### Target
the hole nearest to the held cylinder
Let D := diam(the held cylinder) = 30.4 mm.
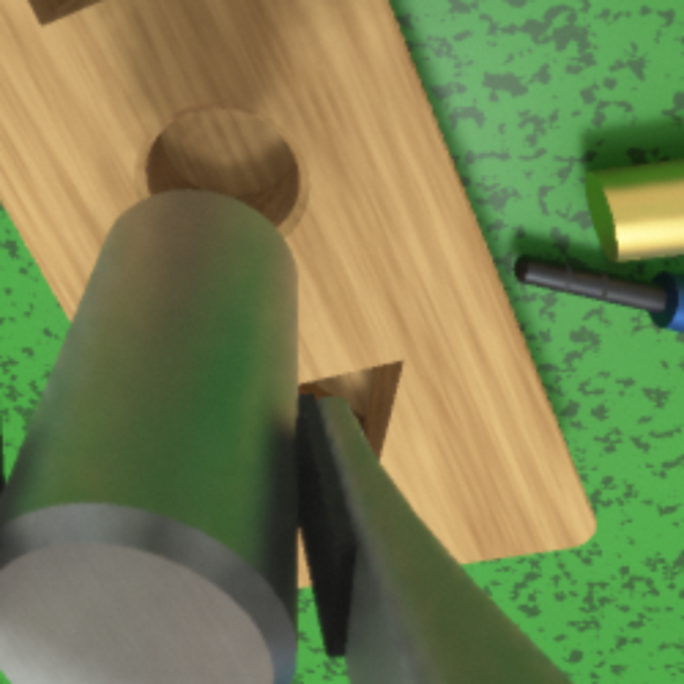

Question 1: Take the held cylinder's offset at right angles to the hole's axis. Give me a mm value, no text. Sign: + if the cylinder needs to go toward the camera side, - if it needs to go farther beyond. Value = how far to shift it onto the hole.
-6
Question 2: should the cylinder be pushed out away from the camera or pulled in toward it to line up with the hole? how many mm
pushed out away from the camera, 6 mm
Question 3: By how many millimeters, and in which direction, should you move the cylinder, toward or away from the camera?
6 mm away from the camera
